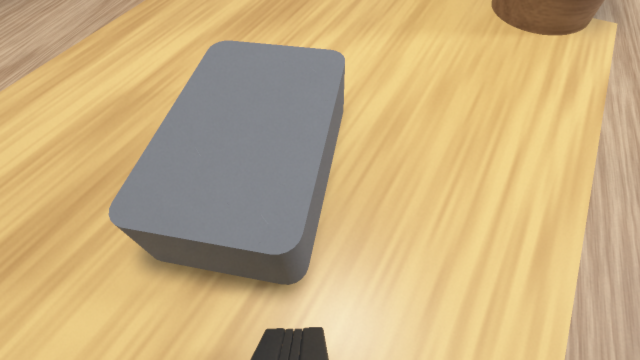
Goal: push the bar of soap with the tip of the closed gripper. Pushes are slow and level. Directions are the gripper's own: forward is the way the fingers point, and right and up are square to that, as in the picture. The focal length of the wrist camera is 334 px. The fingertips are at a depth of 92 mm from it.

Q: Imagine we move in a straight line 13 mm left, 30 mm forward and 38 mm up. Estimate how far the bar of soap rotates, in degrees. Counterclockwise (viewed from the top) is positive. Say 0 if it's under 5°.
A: 0
